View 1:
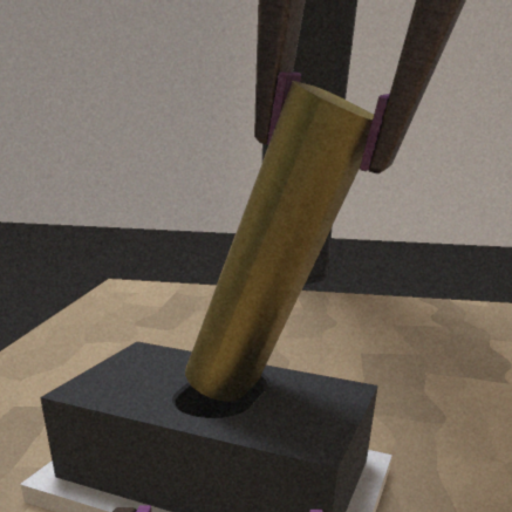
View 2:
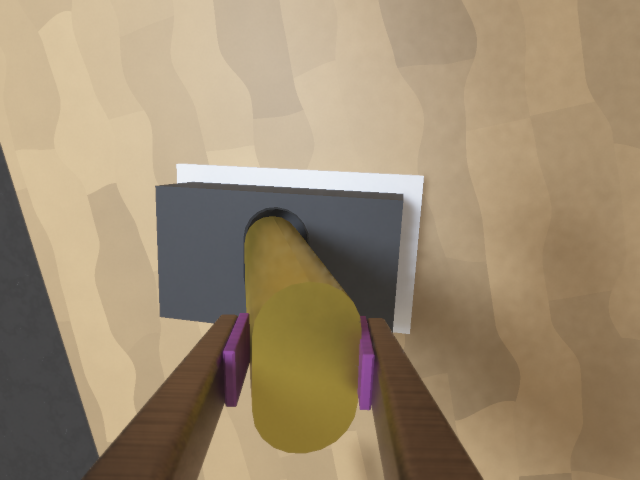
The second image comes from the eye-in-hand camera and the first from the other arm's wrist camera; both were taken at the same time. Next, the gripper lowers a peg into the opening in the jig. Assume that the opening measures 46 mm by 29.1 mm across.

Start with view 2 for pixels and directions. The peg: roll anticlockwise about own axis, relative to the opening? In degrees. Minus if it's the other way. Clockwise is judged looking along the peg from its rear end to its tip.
0.6

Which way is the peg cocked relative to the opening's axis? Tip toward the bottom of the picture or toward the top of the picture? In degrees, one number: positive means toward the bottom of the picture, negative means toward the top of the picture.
-0.5

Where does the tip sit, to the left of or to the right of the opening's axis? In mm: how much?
0.7 mm right

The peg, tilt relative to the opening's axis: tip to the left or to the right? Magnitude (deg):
21.6° left

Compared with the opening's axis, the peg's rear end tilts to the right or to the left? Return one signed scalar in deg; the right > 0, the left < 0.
21.6
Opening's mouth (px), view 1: [222, 389]
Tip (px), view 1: [224, 372]
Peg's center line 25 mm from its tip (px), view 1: [248, 317]
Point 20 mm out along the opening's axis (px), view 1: [222, 341]
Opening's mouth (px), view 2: [275, 259]
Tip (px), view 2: [272, 262]
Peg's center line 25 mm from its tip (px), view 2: [277, 277]
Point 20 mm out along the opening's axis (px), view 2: [261, 270]
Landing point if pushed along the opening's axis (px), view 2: [277, 258]
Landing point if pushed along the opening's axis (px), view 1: [225, 389]

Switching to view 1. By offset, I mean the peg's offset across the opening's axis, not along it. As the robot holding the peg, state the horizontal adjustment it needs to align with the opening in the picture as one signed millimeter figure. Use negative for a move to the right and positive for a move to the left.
+0.8 mm

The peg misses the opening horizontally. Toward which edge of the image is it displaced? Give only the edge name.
right
